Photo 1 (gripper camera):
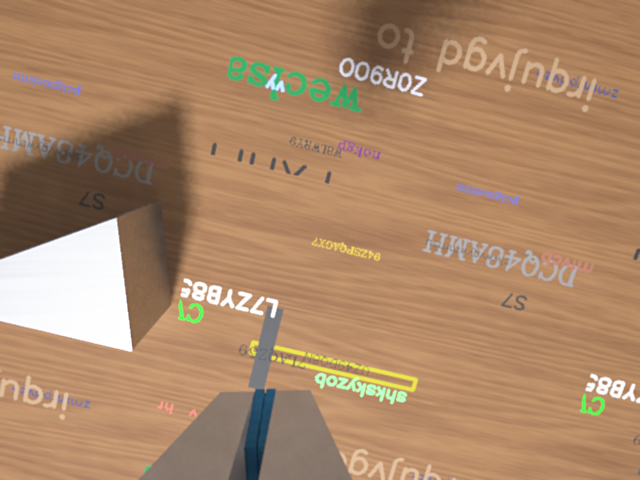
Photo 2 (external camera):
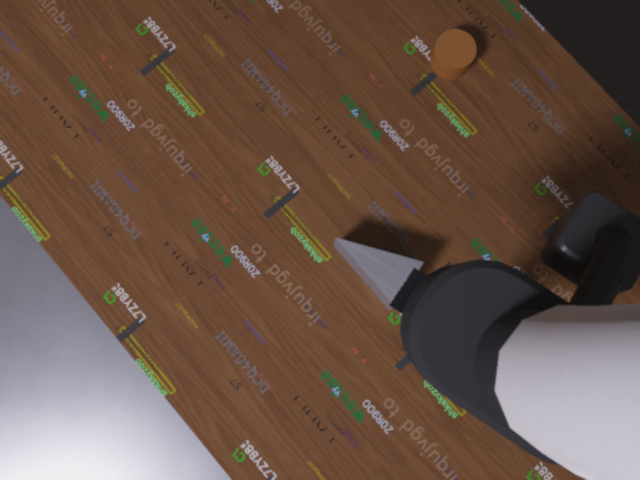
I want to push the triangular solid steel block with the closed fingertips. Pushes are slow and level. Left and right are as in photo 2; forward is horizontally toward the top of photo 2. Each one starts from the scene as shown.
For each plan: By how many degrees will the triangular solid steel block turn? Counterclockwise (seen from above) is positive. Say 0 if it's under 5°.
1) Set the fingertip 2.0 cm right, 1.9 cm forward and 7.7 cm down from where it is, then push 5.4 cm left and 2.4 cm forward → 0
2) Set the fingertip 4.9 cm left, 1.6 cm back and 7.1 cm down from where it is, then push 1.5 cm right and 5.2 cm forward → 35
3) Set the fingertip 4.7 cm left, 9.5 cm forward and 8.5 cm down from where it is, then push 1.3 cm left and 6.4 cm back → 73
